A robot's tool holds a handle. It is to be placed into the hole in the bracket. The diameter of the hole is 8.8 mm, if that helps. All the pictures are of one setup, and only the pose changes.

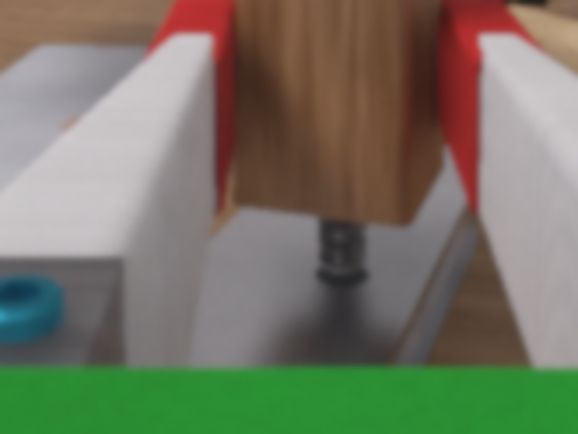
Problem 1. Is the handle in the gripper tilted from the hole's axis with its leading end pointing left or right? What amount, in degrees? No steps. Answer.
0°
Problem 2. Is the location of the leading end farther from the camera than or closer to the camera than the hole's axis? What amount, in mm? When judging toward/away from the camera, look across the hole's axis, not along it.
0 mm
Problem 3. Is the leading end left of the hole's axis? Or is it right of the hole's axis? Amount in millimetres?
0 mm
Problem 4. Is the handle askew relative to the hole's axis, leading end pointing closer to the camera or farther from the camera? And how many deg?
0°
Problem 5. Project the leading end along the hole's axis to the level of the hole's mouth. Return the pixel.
[342, 274]

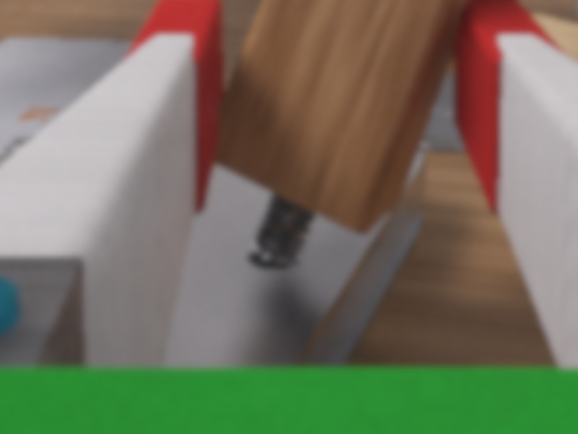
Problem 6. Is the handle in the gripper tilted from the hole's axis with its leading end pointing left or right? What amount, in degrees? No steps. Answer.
21° left
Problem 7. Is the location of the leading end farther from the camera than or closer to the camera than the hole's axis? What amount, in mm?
5 mm closer
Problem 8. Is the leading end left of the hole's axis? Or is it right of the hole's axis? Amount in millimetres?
0 mm
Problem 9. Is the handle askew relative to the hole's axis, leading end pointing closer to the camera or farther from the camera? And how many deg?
3° closer
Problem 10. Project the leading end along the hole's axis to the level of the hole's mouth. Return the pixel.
[275, 270]

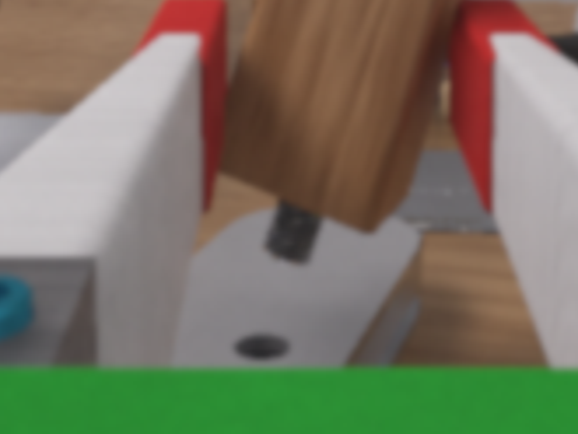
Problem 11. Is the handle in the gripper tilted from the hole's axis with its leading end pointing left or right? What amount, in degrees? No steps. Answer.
17° left
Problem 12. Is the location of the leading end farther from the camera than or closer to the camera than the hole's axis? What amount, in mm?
7 mm farther
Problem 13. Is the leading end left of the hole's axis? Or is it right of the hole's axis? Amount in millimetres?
4 mm right
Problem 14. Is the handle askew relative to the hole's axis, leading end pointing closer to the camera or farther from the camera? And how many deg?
2° farther
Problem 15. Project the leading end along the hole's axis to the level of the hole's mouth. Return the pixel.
[286, 326]
